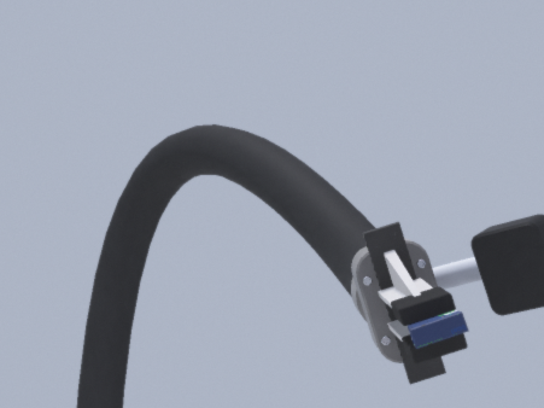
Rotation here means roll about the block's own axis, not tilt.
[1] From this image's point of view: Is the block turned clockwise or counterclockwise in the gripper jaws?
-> counterclockwise

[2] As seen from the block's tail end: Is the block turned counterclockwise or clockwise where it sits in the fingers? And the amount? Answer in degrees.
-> 2 degrees clockwise
